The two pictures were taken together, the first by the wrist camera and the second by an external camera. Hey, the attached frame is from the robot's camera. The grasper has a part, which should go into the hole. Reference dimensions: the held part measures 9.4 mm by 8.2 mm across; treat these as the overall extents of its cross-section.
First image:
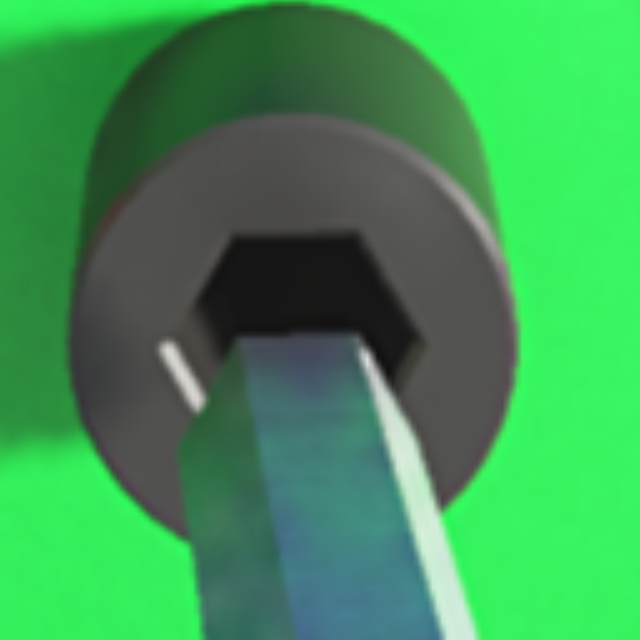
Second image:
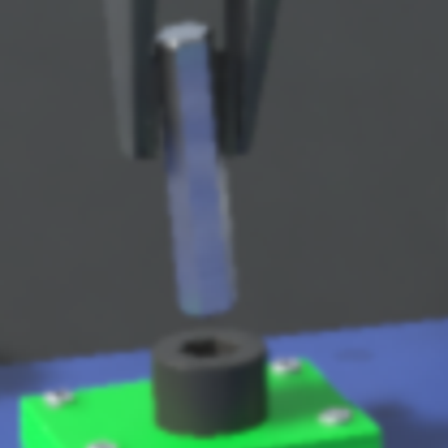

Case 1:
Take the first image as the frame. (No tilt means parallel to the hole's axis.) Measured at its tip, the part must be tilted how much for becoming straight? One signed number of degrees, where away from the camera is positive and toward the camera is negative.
-4°
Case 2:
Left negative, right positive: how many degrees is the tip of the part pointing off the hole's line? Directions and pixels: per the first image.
-5°
